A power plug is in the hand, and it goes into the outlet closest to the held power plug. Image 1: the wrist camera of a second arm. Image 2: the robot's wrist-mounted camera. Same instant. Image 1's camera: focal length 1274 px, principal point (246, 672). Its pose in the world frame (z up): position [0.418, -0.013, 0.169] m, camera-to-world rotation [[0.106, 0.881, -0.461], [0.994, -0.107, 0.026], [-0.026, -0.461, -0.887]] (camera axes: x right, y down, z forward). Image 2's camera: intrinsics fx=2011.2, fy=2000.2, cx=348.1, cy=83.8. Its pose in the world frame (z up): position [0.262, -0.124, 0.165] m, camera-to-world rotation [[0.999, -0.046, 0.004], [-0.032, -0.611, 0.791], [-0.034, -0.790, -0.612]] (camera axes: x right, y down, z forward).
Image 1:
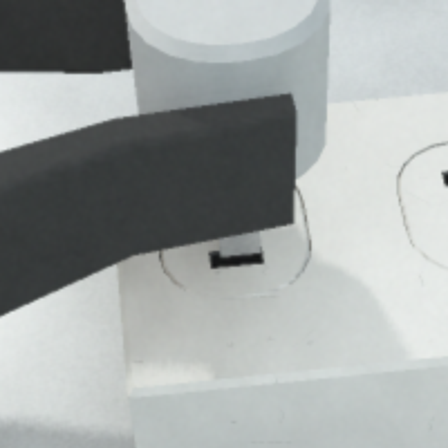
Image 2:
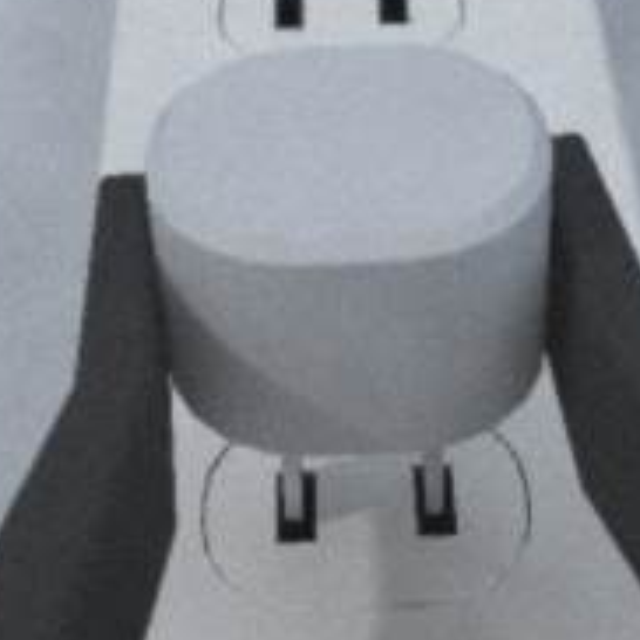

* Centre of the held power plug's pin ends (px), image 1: (236, 223)
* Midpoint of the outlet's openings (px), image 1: (232, 228)
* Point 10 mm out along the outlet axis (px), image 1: (229, 178)
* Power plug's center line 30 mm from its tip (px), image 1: (228, 56)
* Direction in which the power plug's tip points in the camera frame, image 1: [0.03, 0.46, 0.89]
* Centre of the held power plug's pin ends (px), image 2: (363, 492)
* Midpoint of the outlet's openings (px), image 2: (365, 503)
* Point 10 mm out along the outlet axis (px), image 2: (362, 428)
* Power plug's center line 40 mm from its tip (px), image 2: (348, 158)
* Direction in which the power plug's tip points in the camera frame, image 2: [0.03, 0.79, 0.61]
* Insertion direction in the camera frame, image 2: [0.03, 0.79, 0.61]
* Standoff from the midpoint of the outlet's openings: 1 mm
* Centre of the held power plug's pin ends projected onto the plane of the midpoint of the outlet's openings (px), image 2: (363, 497)
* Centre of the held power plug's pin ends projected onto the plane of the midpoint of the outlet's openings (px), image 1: (236, 227)
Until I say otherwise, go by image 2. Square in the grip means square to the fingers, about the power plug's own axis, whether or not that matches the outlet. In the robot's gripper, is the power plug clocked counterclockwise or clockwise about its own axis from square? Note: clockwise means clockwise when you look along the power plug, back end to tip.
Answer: Clockwise
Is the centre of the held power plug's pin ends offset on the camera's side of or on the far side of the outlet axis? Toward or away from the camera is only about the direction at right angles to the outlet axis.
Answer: Far side
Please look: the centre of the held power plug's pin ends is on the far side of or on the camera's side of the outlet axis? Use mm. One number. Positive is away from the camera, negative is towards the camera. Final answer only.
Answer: 1
